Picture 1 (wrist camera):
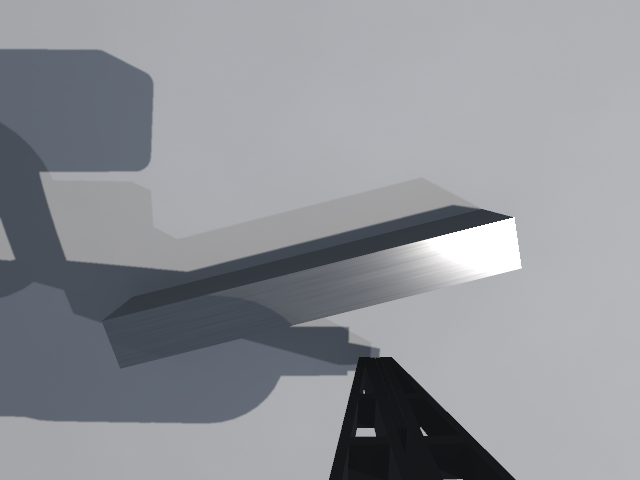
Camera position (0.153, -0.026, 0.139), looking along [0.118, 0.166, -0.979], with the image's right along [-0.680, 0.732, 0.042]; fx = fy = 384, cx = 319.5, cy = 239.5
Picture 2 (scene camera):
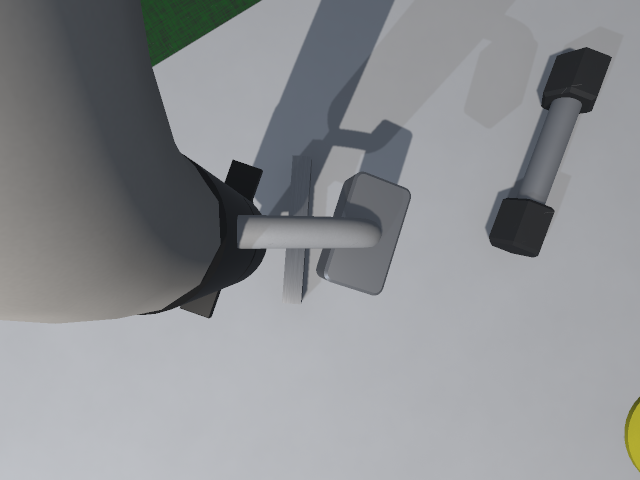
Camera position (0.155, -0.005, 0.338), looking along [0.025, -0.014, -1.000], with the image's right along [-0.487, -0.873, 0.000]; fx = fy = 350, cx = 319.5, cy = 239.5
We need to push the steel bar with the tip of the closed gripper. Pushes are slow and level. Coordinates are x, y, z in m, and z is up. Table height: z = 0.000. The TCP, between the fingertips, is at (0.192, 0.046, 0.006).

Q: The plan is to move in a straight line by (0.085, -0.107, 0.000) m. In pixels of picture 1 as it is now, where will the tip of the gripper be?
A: (0, 351)

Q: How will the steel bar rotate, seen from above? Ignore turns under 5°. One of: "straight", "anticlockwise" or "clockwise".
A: straight
